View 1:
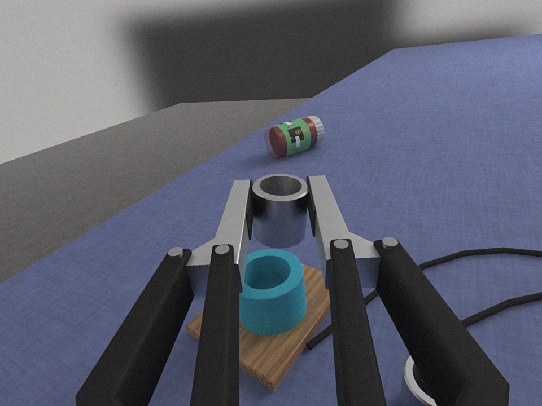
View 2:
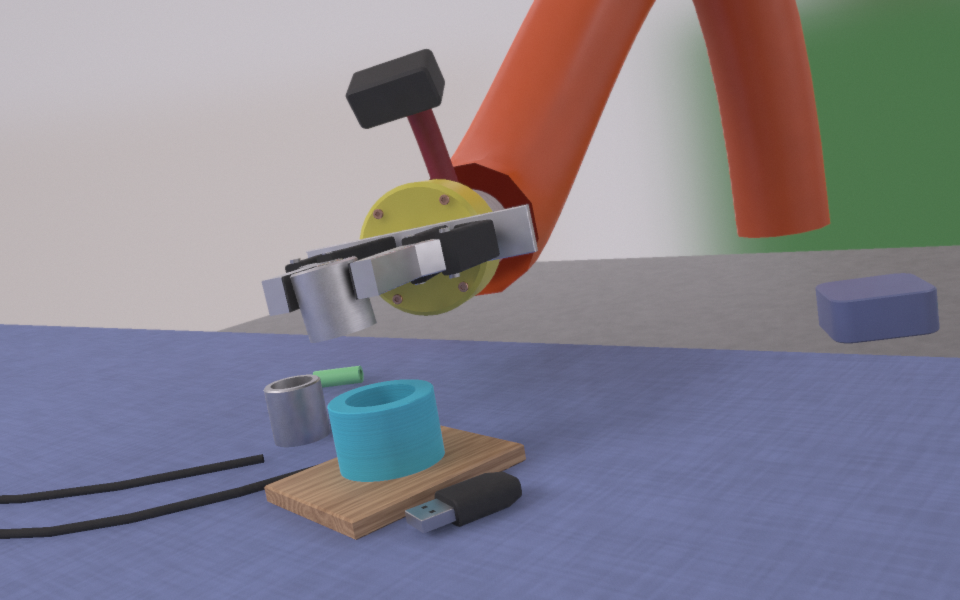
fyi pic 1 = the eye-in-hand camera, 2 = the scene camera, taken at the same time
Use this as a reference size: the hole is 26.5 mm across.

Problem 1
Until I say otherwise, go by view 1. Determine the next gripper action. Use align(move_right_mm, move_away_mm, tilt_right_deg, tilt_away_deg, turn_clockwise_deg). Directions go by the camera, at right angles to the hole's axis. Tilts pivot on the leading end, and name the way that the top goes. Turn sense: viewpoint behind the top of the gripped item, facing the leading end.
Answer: align(-9.9, 2.0, -8, 3, 0)
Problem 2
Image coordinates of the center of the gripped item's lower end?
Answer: (279, 231)
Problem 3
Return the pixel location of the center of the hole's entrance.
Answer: (265, 271)
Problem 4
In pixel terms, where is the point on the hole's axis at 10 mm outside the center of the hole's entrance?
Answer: (263, 256)
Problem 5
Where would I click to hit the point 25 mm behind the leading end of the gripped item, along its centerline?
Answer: (280, 186)
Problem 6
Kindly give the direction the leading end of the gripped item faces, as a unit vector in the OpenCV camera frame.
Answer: [-0.01, 0.86, 0.52]
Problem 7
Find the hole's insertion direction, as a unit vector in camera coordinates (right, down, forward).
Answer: [0.13, 0.87, 0.47]
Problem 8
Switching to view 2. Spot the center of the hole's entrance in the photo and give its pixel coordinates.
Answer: (380, 395)
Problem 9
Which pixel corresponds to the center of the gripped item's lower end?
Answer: (343, 332)
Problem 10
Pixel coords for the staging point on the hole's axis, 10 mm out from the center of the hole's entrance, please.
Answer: (375, 369)
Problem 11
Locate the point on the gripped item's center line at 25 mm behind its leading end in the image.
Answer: (323, 267)
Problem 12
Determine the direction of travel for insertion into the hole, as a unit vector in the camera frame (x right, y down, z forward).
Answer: [0.16, 0.97, 0.18]
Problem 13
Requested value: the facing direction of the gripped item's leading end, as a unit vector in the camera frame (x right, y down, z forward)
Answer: [0.28, 0.96, 0.09]
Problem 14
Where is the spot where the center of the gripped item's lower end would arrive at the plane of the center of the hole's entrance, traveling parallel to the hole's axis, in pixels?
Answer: (356, 396)
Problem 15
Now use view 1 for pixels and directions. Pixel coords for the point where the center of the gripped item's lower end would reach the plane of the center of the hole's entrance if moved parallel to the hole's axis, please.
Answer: (284, 270)
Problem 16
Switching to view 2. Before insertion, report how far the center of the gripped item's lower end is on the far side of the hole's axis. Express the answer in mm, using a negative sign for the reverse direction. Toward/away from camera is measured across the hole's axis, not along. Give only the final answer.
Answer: 4.8
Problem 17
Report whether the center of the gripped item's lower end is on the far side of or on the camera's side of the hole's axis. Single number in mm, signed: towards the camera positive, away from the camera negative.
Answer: -4.8
